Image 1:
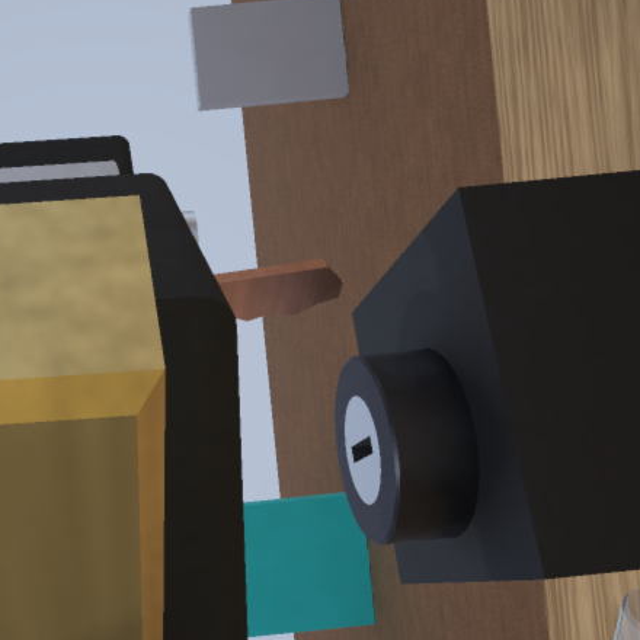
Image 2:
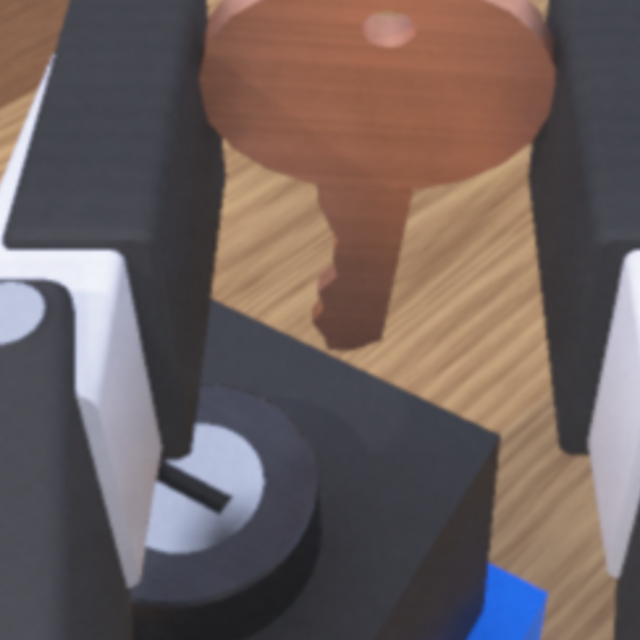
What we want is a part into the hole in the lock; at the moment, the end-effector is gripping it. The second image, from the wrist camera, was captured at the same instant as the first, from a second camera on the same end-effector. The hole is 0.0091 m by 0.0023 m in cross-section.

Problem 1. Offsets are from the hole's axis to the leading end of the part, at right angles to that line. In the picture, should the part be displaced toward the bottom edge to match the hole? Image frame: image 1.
Yes
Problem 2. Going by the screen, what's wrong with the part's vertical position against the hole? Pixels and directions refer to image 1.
It's high
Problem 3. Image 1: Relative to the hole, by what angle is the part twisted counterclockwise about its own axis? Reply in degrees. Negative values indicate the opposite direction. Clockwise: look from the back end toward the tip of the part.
31.0
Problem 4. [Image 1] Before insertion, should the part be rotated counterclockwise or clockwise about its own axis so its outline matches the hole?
clockwise
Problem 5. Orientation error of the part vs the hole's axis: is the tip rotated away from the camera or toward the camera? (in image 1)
away
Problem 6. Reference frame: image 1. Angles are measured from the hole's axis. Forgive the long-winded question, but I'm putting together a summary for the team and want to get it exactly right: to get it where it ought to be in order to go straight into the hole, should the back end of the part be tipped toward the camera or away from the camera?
Away
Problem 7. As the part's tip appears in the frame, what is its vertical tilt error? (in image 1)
Tip tilted up
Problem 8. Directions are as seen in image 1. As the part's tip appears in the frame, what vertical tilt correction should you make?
Tip tilted down
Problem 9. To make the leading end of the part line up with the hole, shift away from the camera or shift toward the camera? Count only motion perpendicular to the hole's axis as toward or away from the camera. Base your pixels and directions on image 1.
toward
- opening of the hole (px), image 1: [362, 449]
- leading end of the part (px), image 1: [337, 285]
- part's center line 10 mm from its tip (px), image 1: [271, 295]
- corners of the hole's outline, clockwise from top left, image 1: [351, 446], [370, 435], [373, 453], [354, 463]
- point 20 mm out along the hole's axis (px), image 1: [215, 464]
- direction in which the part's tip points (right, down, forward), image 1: [0.96, -0.16, 0.23]
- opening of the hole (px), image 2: [189, 486]
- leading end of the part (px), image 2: [339, 342]
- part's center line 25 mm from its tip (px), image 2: [357, 226]
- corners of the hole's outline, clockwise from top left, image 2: [159, 458], [233, 496], [219, 515], [144, 475]
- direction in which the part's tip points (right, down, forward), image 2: [-0.16, 0.53, 0.83]
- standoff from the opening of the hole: 0.5 mm
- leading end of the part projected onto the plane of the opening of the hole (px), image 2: [340, 345]
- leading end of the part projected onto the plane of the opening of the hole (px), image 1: [341, 285]
